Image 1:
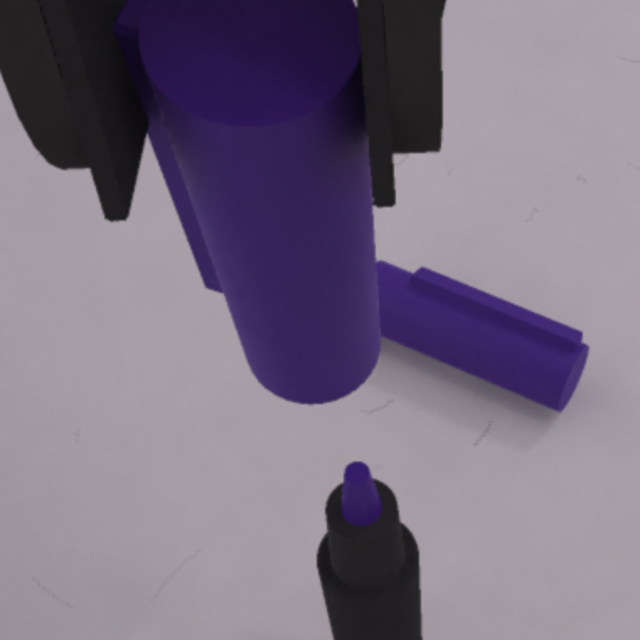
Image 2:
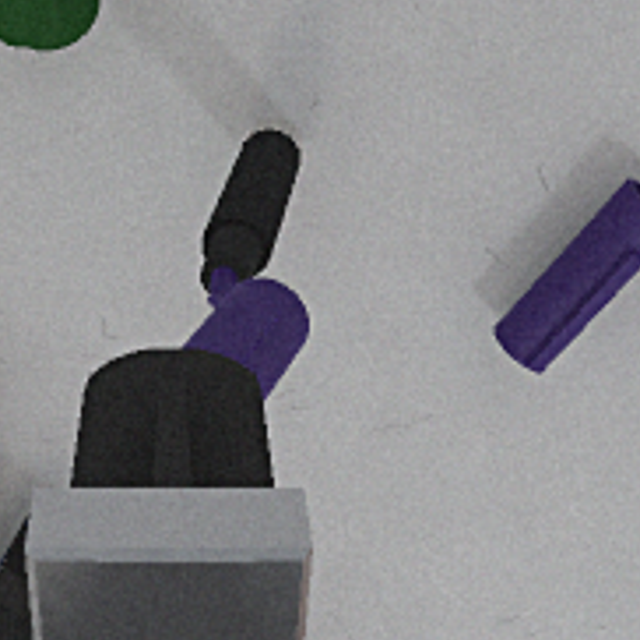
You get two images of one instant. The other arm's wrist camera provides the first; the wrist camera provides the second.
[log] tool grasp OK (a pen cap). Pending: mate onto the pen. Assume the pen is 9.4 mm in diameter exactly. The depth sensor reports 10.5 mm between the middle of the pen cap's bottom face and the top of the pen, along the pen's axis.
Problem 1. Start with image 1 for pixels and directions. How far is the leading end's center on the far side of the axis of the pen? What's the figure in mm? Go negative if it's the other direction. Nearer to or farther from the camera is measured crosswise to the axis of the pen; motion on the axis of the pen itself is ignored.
10.3
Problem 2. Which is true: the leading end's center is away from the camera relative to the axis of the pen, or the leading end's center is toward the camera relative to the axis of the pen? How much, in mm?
Away, 10.3 mm
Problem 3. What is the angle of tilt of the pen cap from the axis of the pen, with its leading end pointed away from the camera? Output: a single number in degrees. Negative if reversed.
12.3
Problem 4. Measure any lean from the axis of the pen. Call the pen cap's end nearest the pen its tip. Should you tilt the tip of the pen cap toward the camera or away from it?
toward
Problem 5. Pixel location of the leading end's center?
(313,343)
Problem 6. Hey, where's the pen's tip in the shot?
(356,472)
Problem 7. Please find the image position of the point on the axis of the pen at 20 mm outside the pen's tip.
(342,363)
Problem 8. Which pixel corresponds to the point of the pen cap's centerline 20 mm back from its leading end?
(293,245)
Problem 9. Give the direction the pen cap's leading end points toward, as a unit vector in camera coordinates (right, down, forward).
[-0.07, 0.32, 0.94]
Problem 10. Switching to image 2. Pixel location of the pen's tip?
(216,300)
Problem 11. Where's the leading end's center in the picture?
(267,317)
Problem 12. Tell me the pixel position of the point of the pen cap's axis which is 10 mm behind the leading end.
(244,347)
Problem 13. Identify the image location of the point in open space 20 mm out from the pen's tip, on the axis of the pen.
(193,361)
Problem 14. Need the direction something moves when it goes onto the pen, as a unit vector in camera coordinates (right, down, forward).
[0.20, -0.50, 0.84]
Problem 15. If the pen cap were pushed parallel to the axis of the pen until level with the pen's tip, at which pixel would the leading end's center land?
(276,287)
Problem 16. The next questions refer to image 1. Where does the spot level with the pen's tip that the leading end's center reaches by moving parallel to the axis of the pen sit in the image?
(322,399)
